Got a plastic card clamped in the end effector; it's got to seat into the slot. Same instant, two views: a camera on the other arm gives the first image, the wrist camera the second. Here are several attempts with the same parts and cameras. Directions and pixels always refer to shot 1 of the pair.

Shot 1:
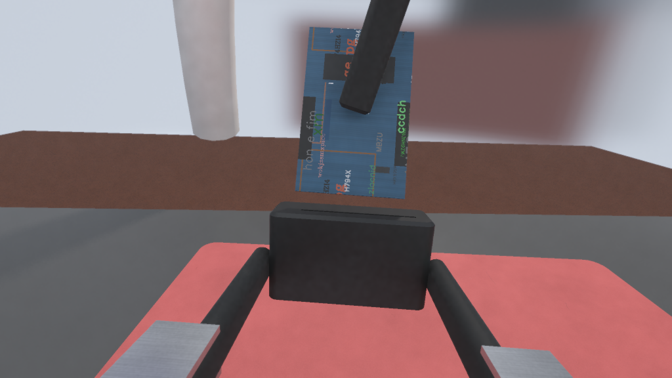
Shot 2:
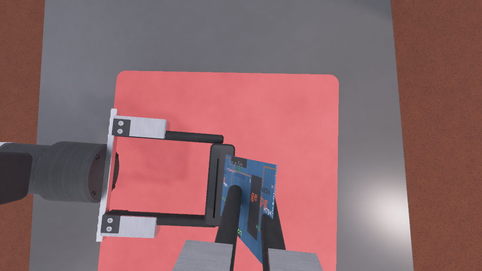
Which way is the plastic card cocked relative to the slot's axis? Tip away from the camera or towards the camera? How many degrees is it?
17° towards
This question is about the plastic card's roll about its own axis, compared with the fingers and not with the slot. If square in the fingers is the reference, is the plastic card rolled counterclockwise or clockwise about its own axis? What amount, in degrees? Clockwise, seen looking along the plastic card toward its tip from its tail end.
0°

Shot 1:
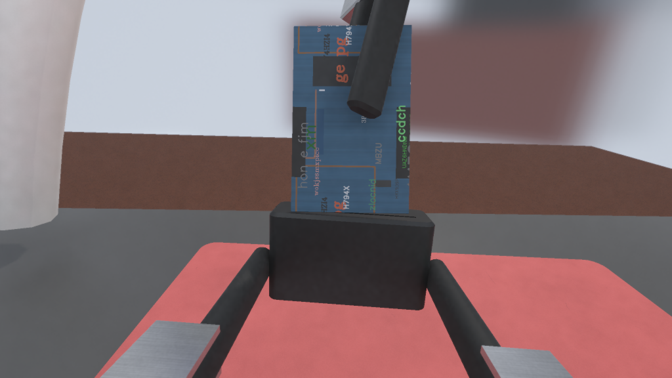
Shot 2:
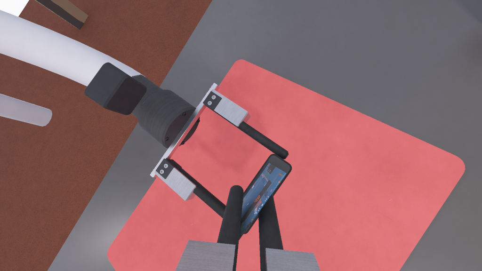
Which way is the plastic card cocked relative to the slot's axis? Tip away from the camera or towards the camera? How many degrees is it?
12° towards
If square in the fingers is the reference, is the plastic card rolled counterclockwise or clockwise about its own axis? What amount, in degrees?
31° clockwise

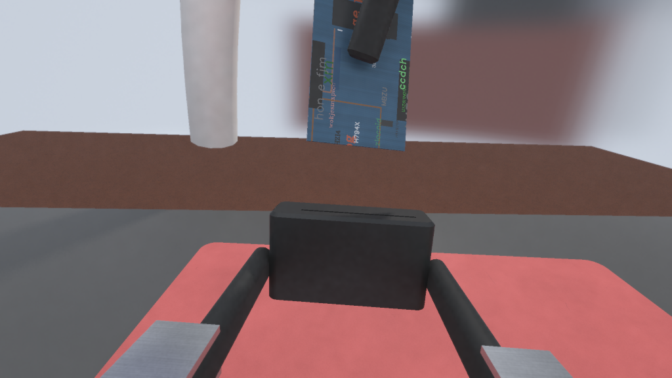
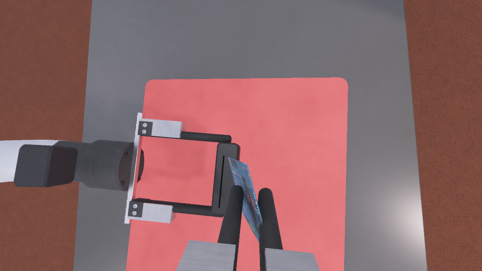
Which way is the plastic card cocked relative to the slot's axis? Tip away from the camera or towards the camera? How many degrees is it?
12° towards
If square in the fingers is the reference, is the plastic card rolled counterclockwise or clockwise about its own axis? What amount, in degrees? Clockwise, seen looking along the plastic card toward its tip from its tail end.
20° counterclockwise
